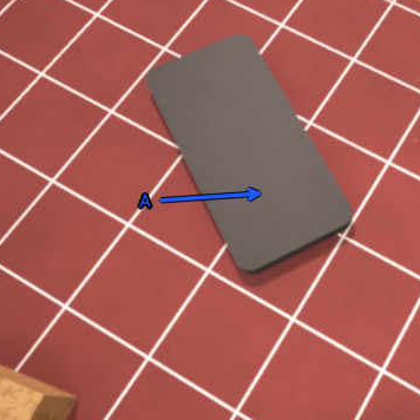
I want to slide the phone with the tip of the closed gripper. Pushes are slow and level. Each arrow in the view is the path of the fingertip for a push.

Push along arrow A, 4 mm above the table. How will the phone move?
It slides, and turns counterclockwise by about 25° (seen from above).
